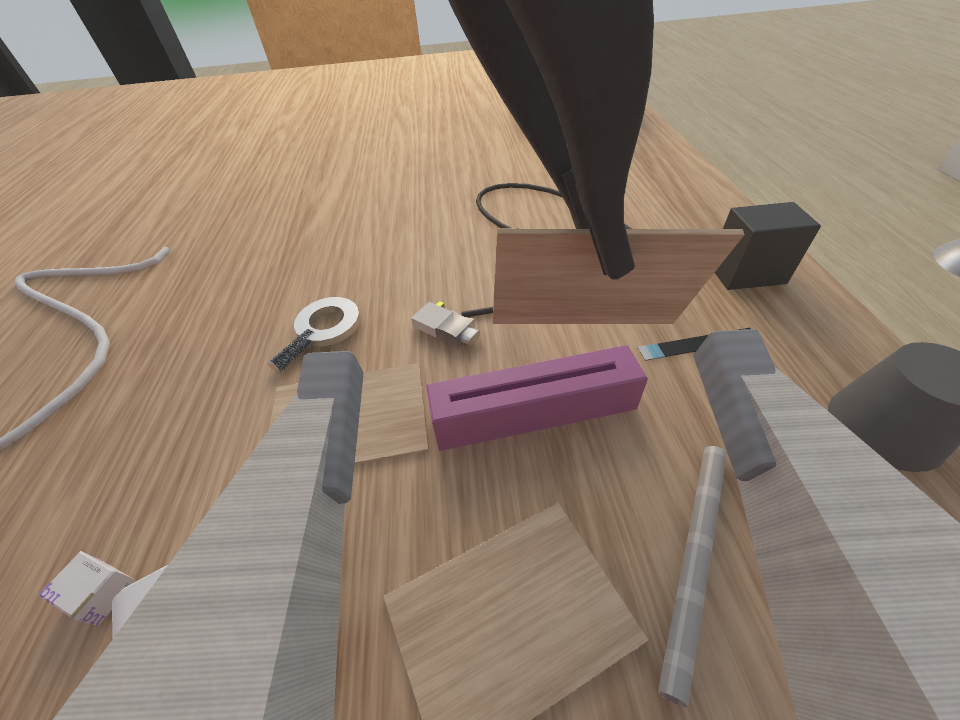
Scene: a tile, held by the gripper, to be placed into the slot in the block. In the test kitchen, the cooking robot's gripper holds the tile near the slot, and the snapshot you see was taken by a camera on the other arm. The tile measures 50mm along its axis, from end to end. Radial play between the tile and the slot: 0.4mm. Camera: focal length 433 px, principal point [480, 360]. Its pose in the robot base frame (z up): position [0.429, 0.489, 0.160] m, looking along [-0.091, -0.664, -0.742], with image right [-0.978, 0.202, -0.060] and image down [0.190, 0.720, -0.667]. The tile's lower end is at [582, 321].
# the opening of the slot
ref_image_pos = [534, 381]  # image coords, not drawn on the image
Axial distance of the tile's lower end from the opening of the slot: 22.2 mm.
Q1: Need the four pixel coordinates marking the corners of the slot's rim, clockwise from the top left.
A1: [450, 395], [614, 362], [616, 367], [451, 400]
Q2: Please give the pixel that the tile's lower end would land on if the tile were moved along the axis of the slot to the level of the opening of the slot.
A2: [576, 360]
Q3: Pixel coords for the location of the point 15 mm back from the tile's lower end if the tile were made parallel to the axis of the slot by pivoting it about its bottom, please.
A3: [587, 291]
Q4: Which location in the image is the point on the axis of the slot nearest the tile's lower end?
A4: [536, 343]
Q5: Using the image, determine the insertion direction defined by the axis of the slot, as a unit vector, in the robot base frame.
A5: [0.00, 0.00, -1.00]
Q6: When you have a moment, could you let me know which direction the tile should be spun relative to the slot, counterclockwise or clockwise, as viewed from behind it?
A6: Counterclockwise
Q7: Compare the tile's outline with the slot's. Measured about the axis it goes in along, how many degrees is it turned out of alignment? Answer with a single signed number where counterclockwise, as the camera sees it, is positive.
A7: -12 degrees
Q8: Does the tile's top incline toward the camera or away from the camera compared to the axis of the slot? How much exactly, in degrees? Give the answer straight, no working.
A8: Toward, 16°
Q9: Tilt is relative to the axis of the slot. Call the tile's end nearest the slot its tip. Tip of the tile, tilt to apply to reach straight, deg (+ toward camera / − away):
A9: 16°
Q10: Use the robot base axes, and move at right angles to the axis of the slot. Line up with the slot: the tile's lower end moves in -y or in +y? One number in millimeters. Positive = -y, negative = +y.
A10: -6.5
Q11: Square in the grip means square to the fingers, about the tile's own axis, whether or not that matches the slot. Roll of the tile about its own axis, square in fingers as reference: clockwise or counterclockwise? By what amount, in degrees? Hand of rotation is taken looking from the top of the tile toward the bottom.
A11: Clockwise, 18°
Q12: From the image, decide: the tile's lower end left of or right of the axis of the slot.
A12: Right
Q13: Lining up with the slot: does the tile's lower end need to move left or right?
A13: Left
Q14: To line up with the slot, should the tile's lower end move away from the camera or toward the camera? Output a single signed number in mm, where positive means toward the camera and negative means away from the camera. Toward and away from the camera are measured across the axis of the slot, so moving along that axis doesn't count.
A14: +13.9
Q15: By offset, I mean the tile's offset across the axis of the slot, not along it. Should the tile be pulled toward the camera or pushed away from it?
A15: pulled
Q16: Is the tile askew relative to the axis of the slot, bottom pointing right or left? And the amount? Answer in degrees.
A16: Left, 6°
